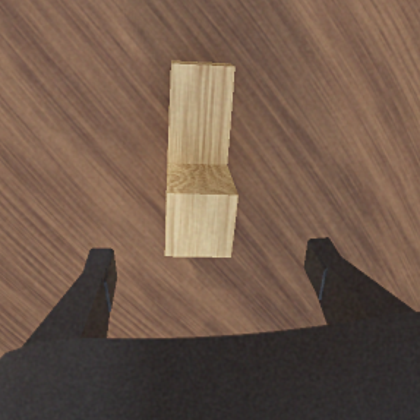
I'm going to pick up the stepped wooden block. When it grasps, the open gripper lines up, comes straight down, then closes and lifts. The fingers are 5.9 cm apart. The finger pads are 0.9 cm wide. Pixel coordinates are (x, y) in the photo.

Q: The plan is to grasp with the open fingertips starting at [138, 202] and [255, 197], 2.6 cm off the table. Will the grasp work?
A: Yes.
